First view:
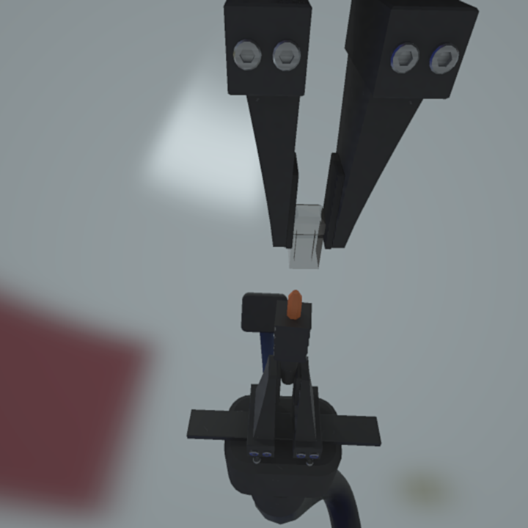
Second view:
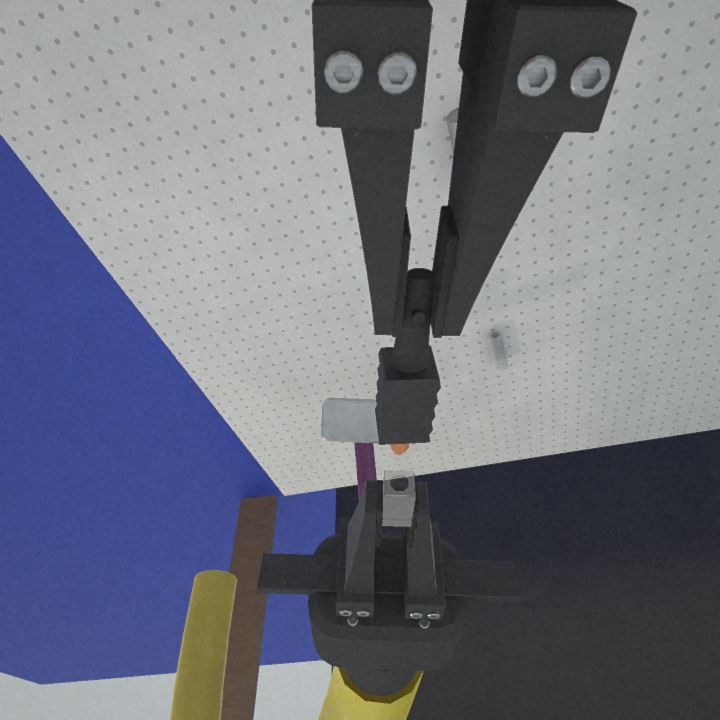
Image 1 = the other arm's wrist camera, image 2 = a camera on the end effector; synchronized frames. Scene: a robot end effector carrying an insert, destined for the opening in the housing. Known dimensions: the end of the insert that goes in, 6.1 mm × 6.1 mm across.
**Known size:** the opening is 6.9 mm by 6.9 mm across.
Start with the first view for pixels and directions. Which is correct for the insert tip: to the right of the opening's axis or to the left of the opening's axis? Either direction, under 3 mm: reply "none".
none

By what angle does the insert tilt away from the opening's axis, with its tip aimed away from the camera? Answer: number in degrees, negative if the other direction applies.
0.3
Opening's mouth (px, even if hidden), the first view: (302, 259)
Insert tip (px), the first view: (295, 291)
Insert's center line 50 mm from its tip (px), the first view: (289, 357)
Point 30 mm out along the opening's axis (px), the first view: (296, 308)
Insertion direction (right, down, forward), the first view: [0.02, -0.73, -0.68]
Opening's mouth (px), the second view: (399, 482)
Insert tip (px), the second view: (398, 452)
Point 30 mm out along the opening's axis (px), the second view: (405, 432)
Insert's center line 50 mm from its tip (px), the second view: (411, 345)
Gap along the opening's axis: 17.9 mm
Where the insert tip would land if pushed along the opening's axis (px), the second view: (395, 480)
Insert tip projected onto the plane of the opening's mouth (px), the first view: (299, 261)
